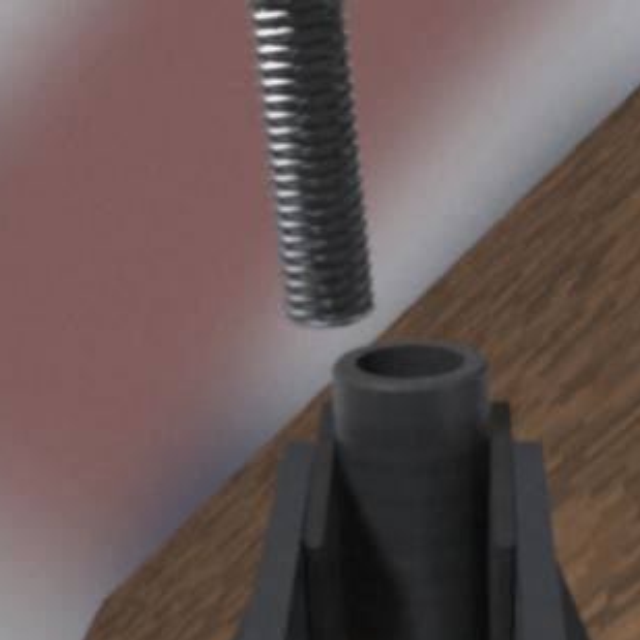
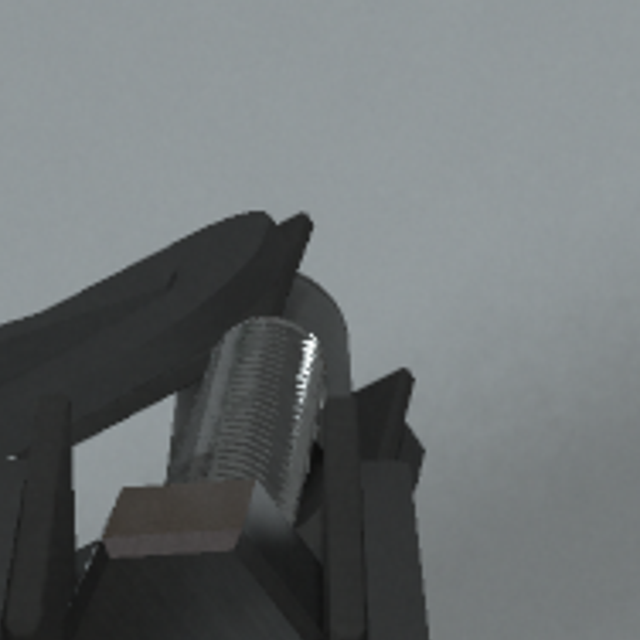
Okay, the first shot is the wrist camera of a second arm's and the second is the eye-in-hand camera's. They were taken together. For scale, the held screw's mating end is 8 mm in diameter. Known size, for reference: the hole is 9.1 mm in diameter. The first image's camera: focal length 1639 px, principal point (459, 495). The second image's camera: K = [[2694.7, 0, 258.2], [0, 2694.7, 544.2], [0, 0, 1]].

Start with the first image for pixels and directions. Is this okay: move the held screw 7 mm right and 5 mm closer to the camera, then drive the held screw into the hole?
No. Tilt the held screw's tail end 3° right and 4° farther from the camera, pivoting on its leading end. Then make that move, and guide it straight in.
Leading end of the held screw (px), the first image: (329, 313)
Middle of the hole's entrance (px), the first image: (410, 361)
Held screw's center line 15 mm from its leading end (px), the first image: (311, 139)
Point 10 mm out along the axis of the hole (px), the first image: (406, 242)
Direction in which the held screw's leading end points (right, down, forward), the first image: [0.06, 0.89, 0.46]
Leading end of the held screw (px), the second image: (269, 371)
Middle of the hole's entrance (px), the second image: (262, 475)
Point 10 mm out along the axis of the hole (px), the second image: (260, 532)
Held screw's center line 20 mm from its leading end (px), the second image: (236, 482)
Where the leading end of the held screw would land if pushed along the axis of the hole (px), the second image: (270, 357)
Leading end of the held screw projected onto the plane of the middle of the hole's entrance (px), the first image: (331, 344)

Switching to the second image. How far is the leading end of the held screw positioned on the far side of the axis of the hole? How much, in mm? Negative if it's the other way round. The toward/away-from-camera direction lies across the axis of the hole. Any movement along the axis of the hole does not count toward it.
-8
